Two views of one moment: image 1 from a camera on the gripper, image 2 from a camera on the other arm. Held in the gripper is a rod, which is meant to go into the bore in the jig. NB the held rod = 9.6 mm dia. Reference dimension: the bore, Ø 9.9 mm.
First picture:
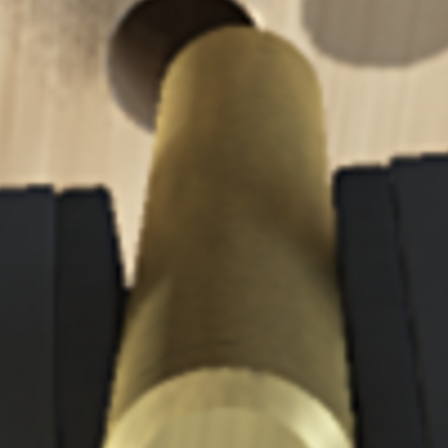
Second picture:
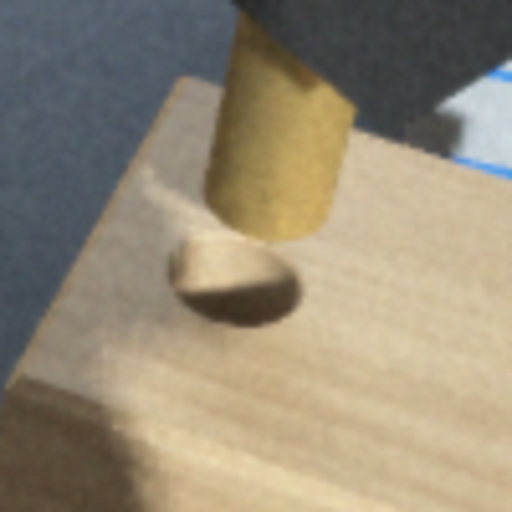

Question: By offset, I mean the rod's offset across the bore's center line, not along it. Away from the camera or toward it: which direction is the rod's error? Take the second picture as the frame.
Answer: Away from the camera.

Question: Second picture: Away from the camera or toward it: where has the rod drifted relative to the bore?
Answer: Away from it

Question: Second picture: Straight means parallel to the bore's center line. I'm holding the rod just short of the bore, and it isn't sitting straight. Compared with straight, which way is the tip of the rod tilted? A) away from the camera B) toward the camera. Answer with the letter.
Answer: A
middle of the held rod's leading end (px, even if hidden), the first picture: (242, 98)
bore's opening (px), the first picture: (187, 62)
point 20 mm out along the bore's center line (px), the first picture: (188, 171)
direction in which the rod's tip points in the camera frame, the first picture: [0.06, -0.34, 0.94]
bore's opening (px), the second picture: (234, 278)
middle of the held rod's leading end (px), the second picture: (264, 207)
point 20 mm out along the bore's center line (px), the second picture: (281, 71)
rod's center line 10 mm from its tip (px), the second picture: (287, 108)
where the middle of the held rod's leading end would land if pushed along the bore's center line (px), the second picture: (253, 254)
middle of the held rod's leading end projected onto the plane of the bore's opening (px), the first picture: (240, 75)

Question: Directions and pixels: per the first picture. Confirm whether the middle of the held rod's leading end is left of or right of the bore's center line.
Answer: right

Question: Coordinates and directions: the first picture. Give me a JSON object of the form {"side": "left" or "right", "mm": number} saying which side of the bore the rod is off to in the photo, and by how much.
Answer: {"side": "right", "mm": 3}
